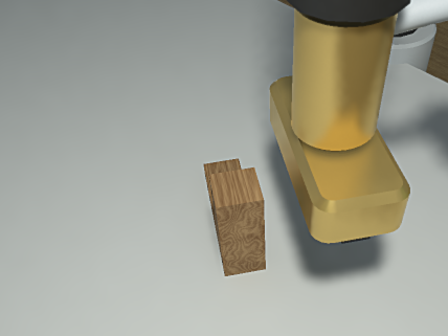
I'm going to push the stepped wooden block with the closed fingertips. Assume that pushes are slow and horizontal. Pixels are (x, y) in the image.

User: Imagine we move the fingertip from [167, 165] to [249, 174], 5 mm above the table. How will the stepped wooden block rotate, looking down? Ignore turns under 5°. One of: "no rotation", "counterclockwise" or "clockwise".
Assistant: clockwise
